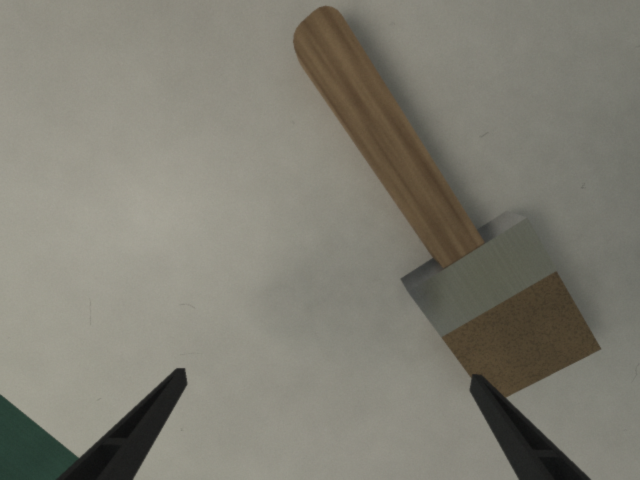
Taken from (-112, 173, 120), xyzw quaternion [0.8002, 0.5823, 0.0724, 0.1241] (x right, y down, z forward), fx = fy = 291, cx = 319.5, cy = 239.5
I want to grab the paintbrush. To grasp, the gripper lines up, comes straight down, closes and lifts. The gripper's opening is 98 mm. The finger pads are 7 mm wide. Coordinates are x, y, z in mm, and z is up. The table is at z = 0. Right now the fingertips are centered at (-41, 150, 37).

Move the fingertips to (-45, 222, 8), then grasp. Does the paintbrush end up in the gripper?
Yes.

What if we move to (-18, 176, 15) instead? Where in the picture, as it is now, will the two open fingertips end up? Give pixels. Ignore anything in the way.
(287, 368) and (517, 372)

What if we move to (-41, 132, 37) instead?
(141, 388) and (418, 394)

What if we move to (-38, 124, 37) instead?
(126, 399) and (398, 405)

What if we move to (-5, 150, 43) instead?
(222, 464) and (495, 472)

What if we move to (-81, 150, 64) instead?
(54, 324) and (496, 332)
